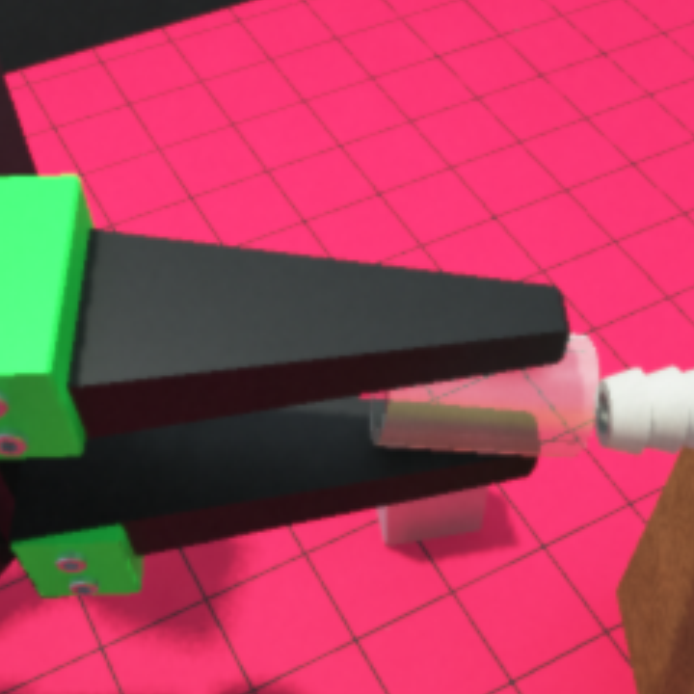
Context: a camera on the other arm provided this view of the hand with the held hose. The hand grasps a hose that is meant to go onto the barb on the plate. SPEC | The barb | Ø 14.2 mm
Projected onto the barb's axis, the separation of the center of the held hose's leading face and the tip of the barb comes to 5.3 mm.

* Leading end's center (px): (577, 397)
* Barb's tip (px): (602, 413)
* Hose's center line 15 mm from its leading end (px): (485, 390)
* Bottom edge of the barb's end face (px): (603, 447)
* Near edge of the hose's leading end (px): (600, 396)
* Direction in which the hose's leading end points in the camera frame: [0.99, 0.05, 0.16]
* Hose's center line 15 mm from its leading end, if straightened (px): (482, 401)
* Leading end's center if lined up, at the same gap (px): (570, 414)
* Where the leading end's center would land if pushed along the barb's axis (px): (610, 395)

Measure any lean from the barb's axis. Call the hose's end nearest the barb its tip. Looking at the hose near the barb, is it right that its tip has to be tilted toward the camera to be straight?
Yes

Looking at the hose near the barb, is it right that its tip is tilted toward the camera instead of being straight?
No

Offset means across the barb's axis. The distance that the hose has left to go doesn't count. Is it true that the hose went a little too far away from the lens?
No

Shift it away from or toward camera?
Away

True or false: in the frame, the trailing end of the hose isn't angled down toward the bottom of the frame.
True

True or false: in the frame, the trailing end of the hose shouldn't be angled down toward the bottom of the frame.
False
